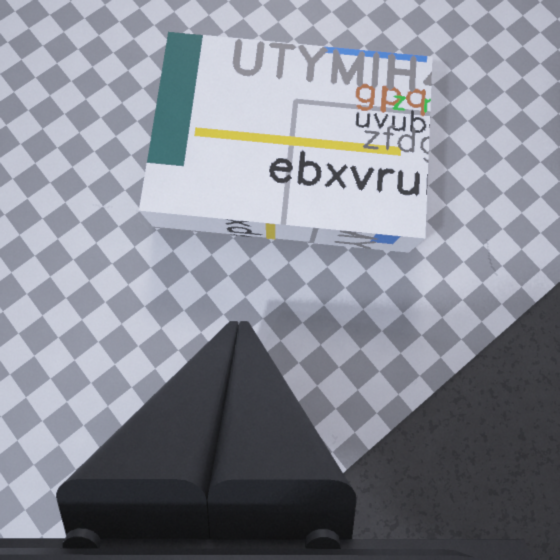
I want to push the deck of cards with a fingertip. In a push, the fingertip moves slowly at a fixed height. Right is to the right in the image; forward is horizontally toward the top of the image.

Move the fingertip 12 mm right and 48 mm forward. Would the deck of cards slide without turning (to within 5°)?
Yes

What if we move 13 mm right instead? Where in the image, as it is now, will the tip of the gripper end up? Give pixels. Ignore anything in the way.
[285, 344]

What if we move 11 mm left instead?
[201, 344]
